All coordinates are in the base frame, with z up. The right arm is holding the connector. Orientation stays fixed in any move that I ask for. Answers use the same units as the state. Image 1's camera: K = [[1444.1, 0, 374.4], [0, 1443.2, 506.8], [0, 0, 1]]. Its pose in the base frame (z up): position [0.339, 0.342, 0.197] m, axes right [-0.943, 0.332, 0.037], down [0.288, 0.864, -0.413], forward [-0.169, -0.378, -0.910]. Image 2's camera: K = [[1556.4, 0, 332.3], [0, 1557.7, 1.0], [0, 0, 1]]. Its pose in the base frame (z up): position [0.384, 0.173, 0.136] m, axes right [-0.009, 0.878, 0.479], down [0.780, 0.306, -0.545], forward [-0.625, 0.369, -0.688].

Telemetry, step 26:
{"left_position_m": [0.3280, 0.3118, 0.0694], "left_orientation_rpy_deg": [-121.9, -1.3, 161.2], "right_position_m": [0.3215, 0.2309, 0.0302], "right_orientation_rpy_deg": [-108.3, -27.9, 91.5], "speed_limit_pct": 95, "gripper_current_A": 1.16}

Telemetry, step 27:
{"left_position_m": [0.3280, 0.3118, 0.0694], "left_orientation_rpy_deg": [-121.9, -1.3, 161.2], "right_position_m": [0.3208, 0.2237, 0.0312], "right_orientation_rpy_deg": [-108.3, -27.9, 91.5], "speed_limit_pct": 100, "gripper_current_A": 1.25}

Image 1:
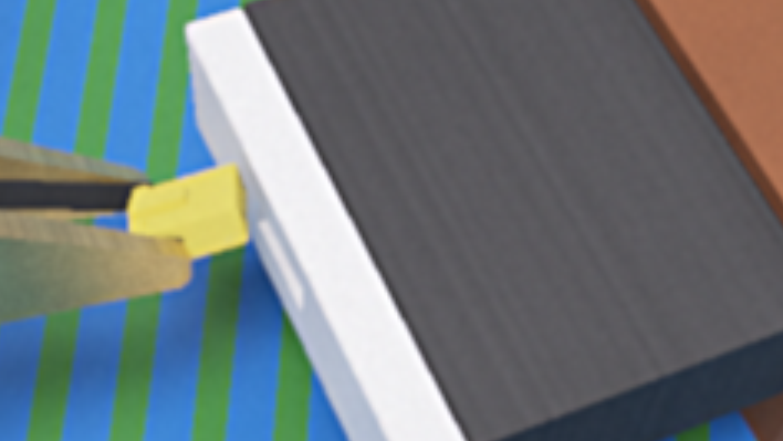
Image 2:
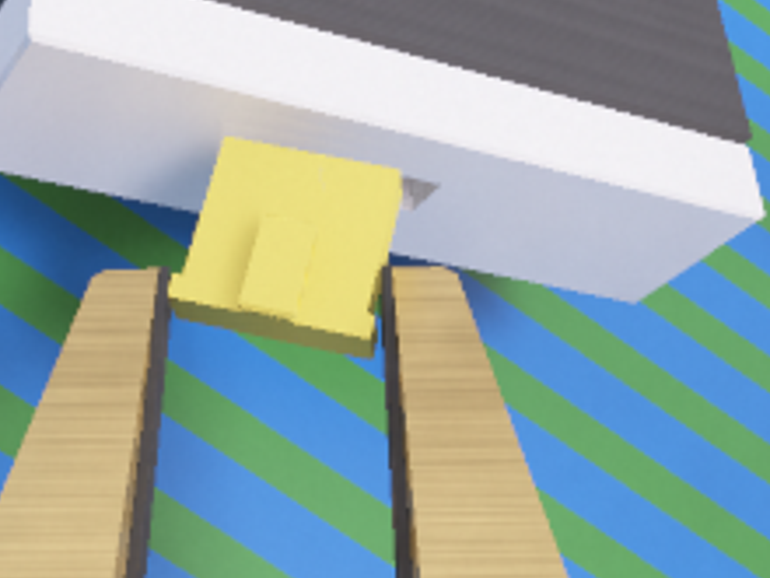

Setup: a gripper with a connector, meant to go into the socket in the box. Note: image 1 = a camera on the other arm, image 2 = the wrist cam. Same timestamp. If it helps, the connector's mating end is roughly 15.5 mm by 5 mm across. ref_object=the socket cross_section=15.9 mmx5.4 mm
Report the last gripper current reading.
1.25 A
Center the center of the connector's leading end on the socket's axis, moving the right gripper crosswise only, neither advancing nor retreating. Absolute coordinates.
[0.3203, 0.2306, 0.0260]
